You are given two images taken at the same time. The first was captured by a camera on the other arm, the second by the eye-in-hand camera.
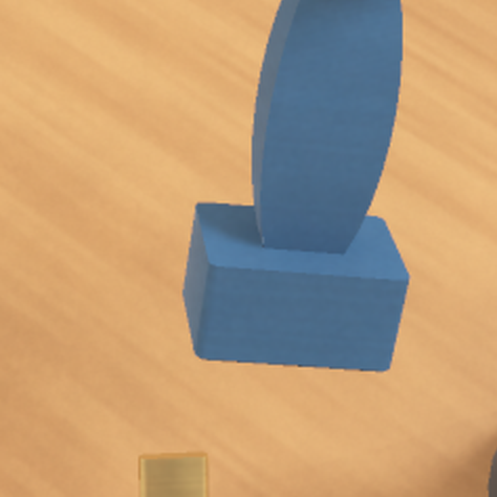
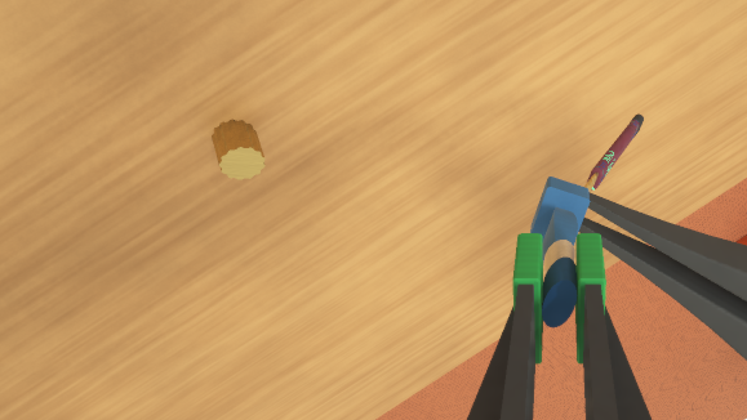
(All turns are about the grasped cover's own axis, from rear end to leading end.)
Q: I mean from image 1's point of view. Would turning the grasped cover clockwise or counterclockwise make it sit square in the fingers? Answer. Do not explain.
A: Counterclockwise
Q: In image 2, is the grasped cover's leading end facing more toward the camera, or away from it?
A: Away
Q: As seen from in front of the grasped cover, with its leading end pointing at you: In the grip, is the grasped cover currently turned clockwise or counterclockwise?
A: Counterclockwise
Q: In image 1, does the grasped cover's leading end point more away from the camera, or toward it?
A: Away
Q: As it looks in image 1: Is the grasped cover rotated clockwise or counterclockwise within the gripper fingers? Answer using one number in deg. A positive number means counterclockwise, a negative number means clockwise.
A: -19
